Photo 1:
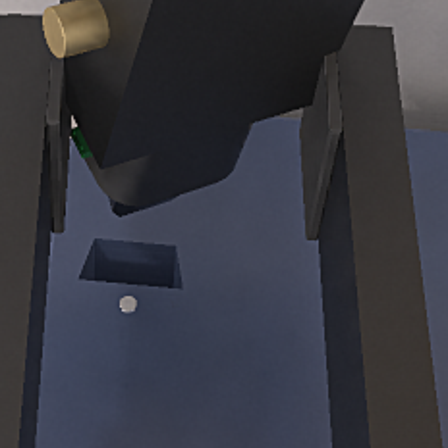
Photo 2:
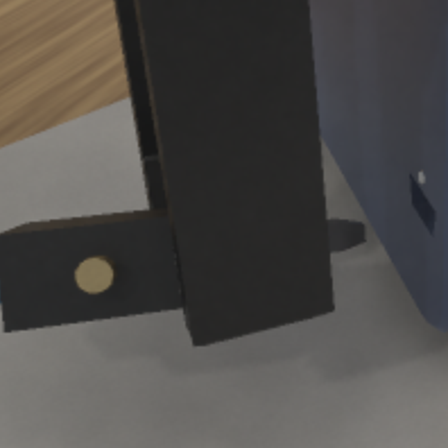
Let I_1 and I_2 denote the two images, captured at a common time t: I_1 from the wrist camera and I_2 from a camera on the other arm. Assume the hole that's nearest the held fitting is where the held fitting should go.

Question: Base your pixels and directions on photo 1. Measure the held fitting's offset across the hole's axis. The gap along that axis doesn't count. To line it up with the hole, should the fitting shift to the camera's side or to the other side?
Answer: the camera's side
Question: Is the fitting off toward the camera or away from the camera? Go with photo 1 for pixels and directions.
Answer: away from the camera
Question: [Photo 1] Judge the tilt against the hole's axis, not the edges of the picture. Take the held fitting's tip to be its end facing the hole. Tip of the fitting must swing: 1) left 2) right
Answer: 2
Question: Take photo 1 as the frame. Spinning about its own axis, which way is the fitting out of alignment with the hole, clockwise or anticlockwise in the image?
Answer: It's out anticlockwise.
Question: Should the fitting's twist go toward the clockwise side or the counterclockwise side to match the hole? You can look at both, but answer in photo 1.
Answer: clockwise
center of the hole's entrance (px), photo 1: [132, 262]
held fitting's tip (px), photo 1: [140, 199]
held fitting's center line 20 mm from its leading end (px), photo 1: [175, 100]
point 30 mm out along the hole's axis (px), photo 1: [137, 117]
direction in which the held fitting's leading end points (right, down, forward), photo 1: [-0.20, 0.61, 0.77]
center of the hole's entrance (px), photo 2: [422, 206]
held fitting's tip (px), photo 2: [363, 231]
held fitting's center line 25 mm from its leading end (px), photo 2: [200, 251]
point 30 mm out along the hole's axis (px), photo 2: [235, 246]
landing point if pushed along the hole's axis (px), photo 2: [421, 218]
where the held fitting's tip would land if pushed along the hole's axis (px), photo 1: [138, 242]
